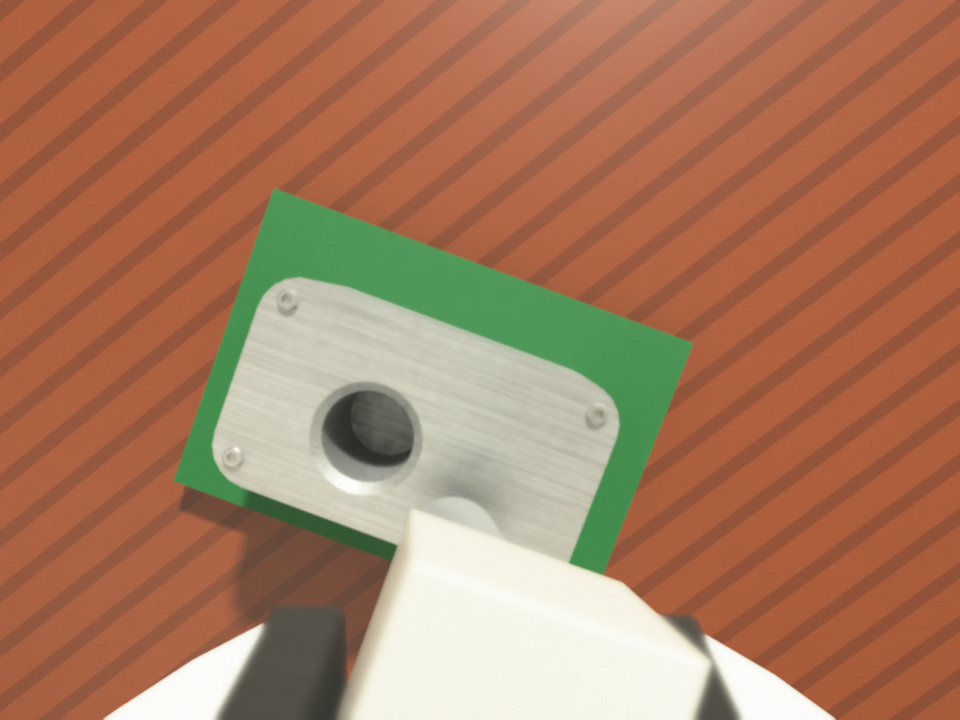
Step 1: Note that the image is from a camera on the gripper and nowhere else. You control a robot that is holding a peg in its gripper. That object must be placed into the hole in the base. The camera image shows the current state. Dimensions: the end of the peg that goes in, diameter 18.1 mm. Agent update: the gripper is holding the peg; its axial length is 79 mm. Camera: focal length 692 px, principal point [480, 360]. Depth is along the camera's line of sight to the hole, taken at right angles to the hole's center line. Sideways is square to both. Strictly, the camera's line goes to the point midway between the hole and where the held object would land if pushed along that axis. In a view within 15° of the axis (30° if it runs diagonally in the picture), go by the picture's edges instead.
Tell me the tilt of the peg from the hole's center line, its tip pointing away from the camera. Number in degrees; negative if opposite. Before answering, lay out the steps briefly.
Tip at [451, 545]
50 mm back along its center line: [474, 637]
If it were straight, that would be at [423, 686]
The difference has a component of 64.0 px towards the camera
At about 8.3 px/mm, that's 64.0 / 8.3 = 7.7 mm
Its rear end leans asin(7.7 / 50) = 9° that way, so its tip points away from the camera
So: 9
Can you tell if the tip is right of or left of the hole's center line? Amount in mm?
right, 24.6 mm
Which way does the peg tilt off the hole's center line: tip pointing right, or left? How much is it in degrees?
left, 3°
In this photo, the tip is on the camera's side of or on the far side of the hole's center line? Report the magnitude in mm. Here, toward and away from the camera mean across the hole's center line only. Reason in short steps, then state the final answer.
Tip at [451, 545], hole at [365, 438]
Gap along the axis ≈ 11.7 mm
Pushed straight in, it lands at [455, 526]
Its miss has a component of 37.4 px away from the camera
Scale that way ≈ 4.79 px/mm
Offset = 37.4 / 4.79 = 7.8 mm
So: far side, 7.8 mm
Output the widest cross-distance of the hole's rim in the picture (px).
94 px
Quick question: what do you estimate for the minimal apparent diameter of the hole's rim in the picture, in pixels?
92 px
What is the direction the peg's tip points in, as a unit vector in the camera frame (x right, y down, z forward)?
[-0.10, 0.05, 0.99]
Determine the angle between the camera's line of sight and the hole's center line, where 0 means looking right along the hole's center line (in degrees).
15°
